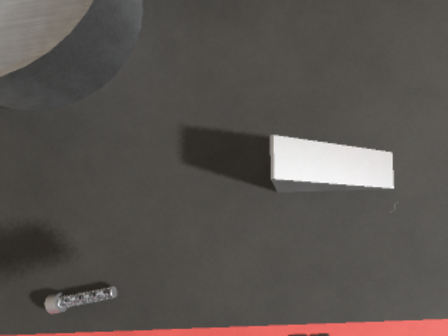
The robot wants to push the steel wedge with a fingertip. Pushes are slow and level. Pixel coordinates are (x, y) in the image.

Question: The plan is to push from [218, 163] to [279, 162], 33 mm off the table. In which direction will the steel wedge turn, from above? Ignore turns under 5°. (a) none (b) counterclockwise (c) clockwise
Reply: a
